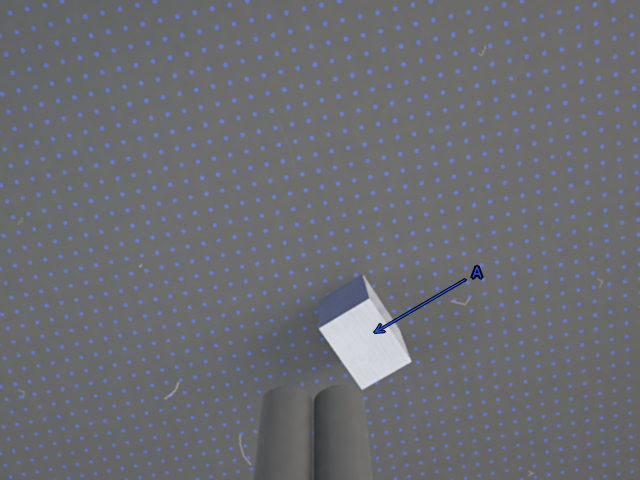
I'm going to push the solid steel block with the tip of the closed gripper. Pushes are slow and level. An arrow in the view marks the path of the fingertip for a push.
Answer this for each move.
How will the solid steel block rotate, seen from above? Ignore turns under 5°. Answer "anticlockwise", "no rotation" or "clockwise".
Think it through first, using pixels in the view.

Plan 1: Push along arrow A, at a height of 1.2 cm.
Center of mass: (362, 329)
Path: (464, 279) to (375, 332)
Looking along the push, its line passes 0.9 cm left of the center of mass.
Pushing on the left turns it clockwise.
Answer: clockwise
